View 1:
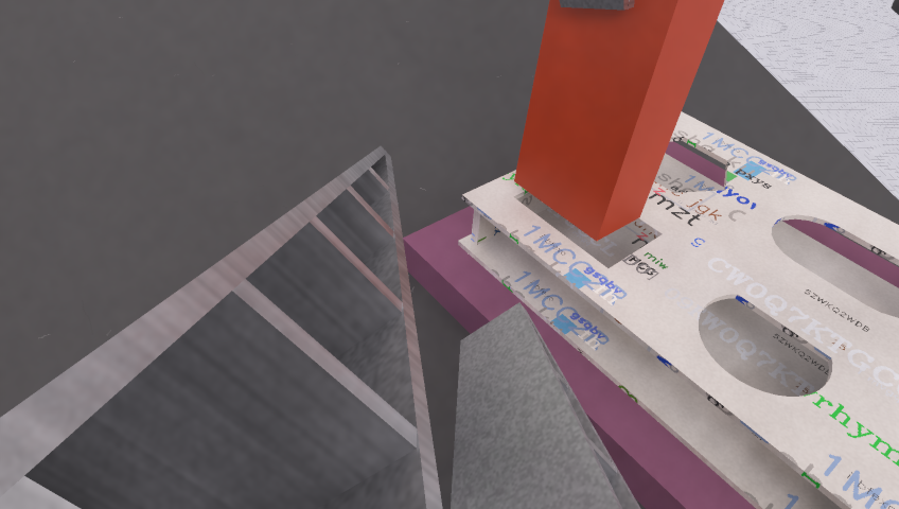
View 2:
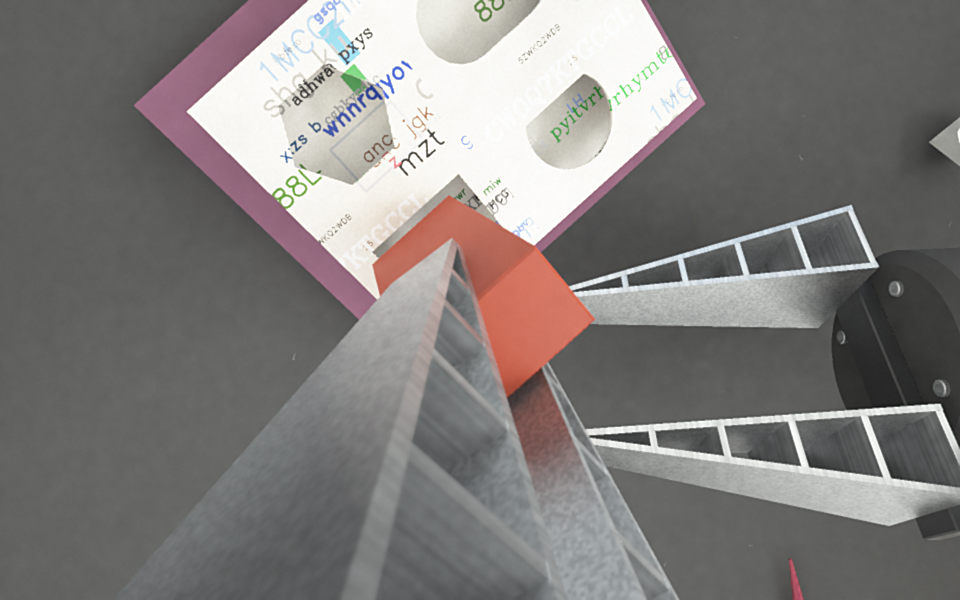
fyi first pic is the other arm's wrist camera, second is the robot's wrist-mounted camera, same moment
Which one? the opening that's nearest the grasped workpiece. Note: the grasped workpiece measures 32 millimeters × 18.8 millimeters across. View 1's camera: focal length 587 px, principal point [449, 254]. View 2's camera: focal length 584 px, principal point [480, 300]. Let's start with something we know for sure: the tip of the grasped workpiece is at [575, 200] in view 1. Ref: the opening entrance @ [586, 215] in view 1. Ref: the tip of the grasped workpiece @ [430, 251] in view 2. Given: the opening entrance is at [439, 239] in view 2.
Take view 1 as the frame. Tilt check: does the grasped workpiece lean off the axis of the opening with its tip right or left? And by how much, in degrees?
Left, 1°

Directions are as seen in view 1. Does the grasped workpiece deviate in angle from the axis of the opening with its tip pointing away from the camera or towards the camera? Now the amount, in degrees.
Towards, 3°

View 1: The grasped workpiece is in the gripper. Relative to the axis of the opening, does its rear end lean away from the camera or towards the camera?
Away

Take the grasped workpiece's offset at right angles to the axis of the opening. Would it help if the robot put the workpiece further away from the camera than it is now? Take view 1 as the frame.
No

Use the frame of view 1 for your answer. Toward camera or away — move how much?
2.4 mm toward the camera.

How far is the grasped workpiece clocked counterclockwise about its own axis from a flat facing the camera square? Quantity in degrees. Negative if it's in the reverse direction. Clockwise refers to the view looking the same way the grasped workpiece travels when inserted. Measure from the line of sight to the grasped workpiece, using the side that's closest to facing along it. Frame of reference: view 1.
-33

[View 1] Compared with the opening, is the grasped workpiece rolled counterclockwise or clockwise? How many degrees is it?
0°

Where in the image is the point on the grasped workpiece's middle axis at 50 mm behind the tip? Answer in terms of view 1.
[625, 27]

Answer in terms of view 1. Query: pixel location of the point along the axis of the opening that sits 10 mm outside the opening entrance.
[593, 187]

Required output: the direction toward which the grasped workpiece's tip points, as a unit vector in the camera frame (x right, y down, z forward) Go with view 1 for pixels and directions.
[-0.09, 0.74, 0.67]

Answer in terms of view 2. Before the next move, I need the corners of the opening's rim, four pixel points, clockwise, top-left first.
[371, 251], [458, 173], [503, 227], [420, 302]

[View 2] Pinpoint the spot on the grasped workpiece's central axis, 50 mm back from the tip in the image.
[461, 292]

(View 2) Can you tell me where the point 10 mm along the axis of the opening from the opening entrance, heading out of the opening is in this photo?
[445, 246]

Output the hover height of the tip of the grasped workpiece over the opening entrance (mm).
2.3 mm

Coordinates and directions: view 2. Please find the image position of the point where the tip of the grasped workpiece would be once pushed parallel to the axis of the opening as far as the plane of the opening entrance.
[428, 249]

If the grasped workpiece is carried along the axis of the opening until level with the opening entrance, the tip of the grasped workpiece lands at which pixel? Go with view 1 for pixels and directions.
[573, 206]

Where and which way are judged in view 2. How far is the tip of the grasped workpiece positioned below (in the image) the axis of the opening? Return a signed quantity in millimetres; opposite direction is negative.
+3.1
